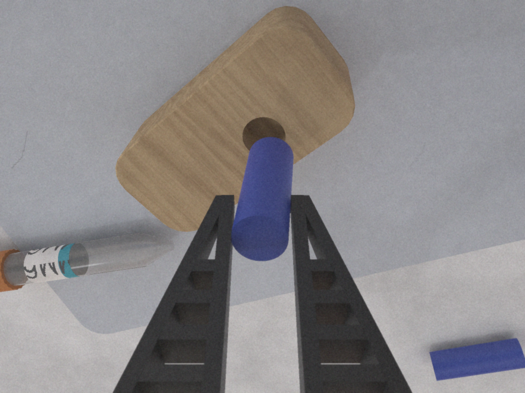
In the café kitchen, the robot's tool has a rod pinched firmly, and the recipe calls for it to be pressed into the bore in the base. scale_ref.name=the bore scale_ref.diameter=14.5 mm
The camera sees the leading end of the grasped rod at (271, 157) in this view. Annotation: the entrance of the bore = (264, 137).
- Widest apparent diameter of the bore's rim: 44 px
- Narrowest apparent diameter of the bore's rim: 39 px
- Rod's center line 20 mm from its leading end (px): (266, 191)
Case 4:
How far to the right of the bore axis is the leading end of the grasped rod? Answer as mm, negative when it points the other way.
+3.3
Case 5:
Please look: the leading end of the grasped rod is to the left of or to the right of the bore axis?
Right
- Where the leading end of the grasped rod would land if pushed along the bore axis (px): (273, 141)
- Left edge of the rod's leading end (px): (249, 153)
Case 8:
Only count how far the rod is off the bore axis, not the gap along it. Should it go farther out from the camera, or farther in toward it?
Farther in toward the camera, 1.2 mm.
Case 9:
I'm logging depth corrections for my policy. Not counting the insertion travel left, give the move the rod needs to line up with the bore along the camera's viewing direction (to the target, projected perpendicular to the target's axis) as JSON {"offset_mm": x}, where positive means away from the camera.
{"offset_mm": -1.2}
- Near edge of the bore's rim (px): (267, 117)
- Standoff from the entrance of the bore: 10.6 mm
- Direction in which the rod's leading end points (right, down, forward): [0.08, -0.54, 0.83]
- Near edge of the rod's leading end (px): (274, 137)
